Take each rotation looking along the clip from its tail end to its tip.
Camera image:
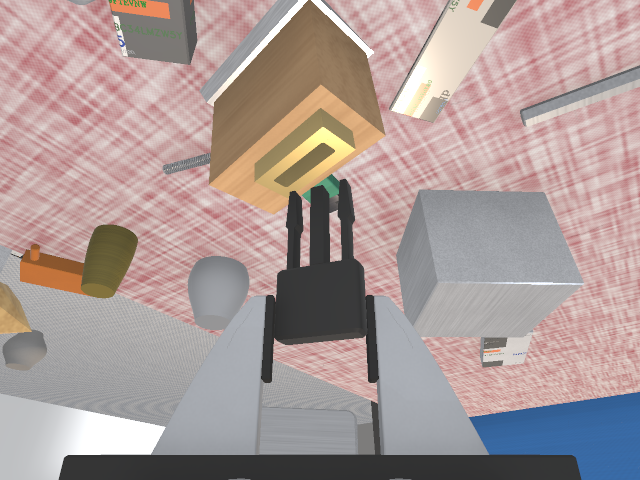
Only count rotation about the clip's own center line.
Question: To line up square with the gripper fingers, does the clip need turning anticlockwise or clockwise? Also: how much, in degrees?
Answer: clockwise, 22.5°

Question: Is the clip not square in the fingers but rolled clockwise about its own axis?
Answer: no
